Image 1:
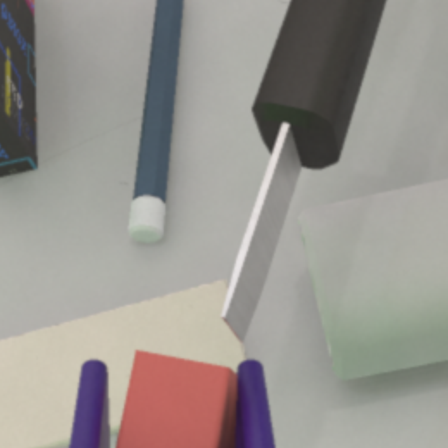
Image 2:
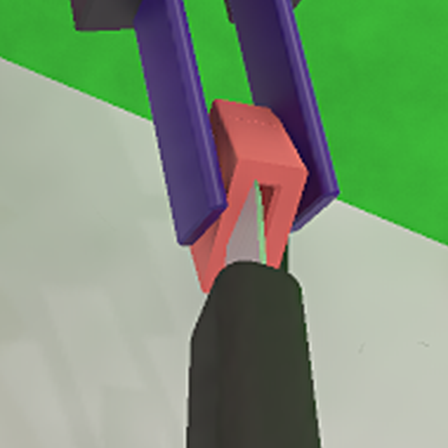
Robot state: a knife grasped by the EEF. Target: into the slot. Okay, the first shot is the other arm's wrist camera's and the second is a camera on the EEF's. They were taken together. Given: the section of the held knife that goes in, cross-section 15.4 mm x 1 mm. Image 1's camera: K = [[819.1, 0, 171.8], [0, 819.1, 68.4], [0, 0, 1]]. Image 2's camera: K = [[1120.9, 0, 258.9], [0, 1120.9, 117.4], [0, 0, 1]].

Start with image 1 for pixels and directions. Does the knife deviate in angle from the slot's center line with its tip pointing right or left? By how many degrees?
9° left
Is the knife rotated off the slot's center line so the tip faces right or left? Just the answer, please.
left
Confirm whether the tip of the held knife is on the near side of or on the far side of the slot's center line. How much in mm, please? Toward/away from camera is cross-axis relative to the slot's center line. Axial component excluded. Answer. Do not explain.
6.8 mm to the near side
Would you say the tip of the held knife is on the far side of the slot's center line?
no
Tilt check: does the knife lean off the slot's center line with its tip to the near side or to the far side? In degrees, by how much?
2° to the near side
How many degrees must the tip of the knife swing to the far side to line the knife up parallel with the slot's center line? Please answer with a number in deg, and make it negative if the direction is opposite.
2
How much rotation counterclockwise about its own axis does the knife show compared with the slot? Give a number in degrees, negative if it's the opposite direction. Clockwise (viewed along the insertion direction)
-5
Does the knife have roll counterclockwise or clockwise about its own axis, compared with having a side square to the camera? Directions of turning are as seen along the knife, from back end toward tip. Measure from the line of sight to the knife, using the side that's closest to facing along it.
clockwise
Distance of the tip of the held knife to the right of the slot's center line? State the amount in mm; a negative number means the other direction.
4.0
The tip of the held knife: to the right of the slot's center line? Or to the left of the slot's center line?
right
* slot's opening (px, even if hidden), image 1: (197,371)
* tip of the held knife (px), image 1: (232,330)
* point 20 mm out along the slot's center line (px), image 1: (220,241)
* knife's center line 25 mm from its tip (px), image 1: (283,175)
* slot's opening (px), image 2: (253,231)
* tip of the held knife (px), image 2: (241,213)
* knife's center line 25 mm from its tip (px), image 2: (244,292)
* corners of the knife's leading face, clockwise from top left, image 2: (254,179), (257,180), (229,246), (227,245)
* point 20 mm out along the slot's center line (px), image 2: (276,289)
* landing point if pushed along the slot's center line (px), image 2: (235,198)
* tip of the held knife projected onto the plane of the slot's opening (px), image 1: (225,372)
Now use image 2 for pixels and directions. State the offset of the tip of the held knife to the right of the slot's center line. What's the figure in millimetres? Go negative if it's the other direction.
-0.8
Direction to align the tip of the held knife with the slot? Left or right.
right
